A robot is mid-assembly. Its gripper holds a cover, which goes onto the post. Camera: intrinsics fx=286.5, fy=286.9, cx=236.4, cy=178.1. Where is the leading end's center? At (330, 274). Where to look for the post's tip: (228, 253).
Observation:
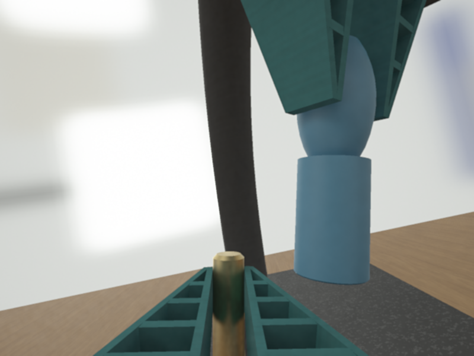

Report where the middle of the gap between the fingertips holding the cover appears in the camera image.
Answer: (338, 115)

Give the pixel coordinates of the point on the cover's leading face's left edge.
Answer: (293, 271)

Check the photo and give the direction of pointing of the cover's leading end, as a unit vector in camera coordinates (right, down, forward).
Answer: [-0.05, 1.00, -0.07]

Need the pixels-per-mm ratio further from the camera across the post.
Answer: 0.8

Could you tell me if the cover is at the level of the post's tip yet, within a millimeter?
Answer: Yes

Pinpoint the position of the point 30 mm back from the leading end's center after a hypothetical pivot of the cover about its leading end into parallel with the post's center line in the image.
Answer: (325, 122)

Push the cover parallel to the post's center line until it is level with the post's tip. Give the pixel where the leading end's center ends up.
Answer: (330, 277)

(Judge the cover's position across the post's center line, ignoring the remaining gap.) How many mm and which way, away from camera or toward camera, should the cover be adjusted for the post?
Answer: 22.0 mm away from the camera.

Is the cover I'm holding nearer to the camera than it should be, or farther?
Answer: It's nearer than it should be.

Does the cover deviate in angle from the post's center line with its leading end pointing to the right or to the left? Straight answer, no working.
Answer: Left

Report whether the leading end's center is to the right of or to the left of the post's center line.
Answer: Right

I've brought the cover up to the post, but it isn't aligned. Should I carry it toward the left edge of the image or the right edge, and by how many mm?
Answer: The left edge, 23.1 mm
